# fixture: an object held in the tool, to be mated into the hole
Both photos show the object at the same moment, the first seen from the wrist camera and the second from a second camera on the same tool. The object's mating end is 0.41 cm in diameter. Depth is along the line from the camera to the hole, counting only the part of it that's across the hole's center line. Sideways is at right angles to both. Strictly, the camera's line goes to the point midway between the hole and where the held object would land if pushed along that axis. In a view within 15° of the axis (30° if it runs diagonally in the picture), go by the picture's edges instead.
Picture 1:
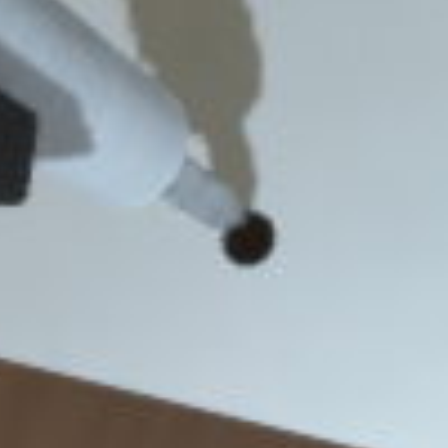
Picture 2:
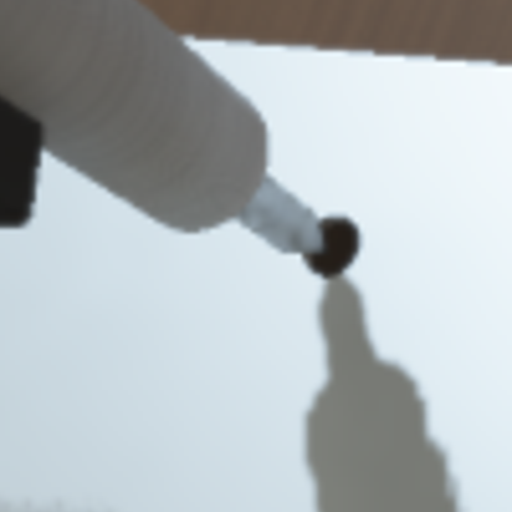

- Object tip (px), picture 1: (243, 225)
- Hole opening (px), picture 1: (247, 238)
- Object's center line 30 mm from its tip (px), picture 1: (72, 104)
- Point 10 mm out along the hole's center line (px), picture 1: (212, 212)
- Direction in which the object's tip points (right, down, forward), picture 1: [0.33, 0.10, 0.94]
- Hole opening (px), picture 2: (331, 245)
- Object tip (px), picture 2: (323, 251)
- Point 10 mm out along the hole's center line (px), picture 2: (269, 200)
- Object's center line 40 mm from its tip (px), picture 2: (49, 46)
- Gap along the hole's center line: 1.3 mm
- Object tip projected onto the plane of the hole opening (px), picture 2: (331, 256)
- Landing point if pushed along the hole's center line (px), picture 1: (247, 228)
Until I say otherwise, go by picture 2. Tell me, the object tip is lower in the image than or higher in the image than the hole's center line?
Lower
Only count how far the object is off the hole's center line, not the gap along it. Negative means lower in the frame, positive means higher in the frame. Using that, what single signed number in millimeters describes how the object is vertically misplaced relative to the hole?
-0.7 mm
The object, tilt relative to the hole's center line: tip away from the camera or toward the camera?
Away
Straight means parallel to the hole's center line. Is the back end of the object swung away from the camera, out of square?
No
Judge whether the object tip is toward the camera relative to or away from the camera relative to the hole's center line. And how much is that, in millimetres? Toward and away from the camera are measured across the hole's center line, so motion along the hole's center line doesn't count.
Toward, 0.6 mm
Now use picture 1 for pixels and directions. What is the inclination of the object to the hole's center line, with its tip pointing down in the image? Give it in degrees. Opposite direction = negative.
4
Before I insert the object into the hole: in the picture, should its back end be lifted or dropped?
Dropped
